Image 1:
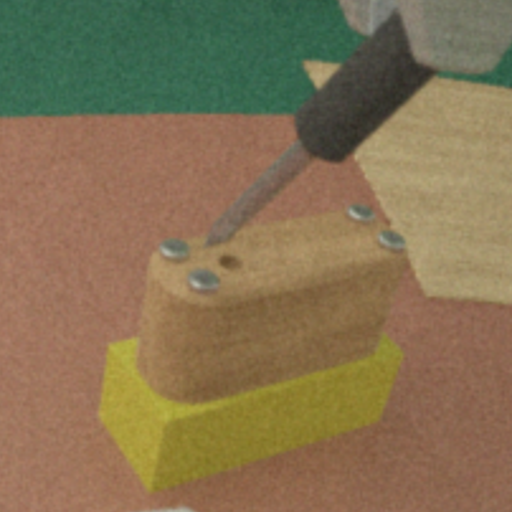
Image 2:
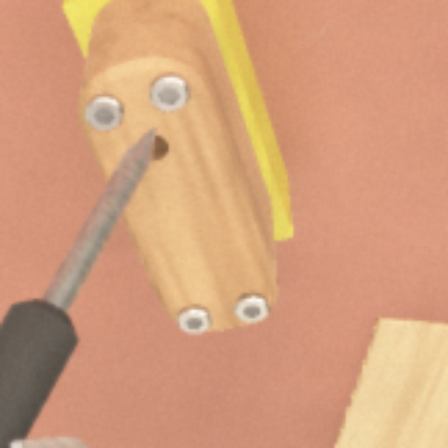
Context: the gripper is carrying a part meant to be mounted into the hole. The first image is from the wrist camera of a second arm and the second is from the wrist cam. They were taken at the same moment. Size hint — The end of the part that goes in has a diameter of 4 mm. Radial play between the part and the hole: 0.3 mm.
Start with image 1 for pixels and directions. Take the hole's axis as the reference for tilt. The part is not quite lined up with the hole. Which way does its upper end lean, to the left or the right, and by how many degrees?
To the right, 25°
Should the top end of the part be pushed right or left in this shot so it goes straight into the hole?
Left.
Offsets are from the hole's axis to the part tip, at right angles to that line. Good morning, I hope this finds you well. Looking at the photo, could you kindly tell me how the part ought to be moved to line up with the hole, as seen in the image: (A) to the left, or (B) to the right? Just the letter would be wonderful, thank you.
B
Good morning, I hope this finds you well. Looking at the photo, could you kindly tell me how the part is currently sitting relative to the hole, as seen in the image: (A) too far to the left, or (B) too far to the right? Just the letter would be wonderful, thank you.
A
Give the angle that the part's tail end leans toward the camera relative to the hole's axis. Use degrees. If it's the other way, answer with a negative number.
16
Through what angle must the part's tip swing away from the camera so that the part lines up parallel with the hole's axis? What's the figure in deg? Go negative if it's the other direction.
-16
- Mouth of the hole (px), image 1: (230, 262)
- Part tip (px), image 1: (204, 248)
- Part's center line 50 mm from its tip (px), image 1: (386, 71)
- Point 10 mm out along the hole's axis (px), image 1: (240, 214)
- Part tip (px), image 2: (154, 128)
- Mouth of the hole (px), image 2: (152, 148)
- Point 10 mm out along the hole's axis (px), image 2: (149, 188)
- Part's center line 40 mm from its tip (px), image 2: (23, 361)
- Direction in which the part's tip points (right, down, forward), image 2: [0.48, -0.81, 0.32]
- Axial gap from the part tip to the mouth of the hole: 2.6 mm
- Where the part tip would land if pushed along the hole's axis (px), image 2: (155, 117)
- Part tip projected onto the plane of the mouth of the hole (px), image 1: (201, 260)
